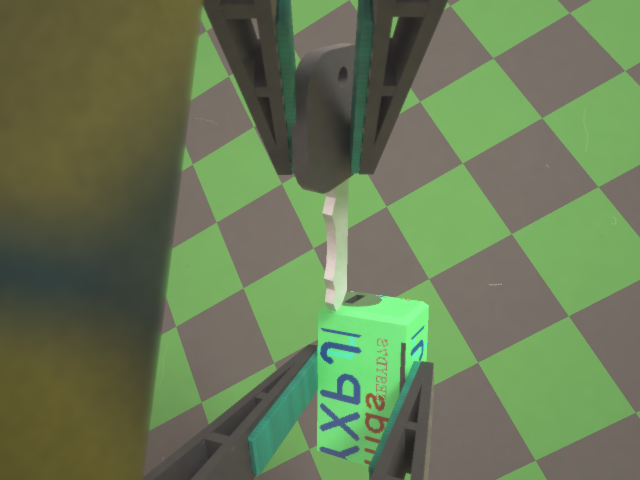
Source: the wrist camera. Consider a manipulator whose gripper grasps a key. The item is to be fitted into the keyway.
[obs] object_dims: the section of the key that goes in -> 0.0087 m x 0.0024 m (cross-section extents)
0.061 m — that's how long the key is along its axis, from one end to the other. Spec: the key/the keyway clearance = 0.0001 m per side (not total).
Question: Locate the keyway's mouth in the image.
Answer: (354, 299)

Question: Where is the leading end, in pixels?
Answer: (334, 307)

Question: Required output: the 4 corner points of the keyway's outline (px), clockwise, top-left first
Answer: (343, 302), (356, 294), (365, 295), (352, 303)

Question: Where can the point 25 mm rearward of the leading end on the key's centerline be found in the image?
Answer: (334, 216)

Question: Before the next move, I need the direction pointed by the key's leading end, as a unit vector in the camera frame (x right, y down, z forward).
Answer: [0.01, 0.89, 0.46]

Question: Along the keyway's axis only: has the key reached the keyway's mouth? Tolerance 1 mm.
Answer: Yes

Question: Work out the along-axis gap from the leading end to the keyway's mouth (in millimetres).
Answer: 0.7

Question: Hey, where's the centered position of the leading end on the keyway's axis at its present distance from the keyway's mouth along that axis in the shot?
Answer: (354, 296)

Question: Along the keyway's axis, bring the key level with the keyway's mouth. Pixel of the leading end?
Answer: (334, 310)

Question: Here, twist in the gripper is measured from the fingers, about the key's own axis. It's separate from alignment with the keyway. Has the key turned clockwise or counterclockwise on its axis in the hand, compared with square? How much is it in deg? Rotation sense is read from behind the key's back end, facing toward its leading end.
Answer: 29.4 degrees clockwise

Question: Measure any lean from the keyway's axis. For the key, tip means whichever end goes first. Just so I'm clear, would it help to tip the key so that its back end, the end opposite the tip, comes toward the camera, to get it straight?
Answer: No

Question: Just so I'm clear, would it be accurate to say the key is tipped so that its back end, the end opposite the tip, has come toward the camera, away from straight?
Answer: Yes

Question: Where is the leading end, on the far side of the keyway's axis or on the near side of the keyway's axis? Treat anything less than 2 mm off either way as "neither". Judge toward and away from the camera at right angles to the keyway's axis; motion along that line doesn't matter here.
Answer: Near side

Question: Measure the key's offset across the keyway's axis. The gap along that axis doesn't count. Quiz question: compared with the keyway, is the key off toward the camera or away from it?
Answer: Toward it
